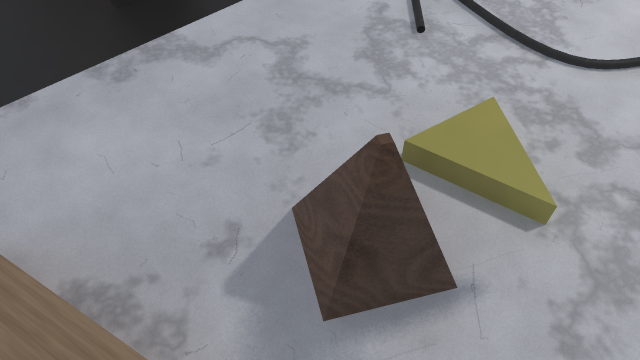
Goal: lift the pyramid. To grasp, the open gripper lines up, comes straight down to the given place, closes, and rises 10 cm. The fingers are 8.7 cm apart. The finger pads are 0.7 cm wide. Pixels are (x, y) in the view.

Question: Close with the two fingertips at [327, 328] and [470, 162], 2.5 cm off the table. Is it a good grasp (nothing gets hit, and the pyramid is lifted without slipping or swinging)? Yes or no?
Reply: No
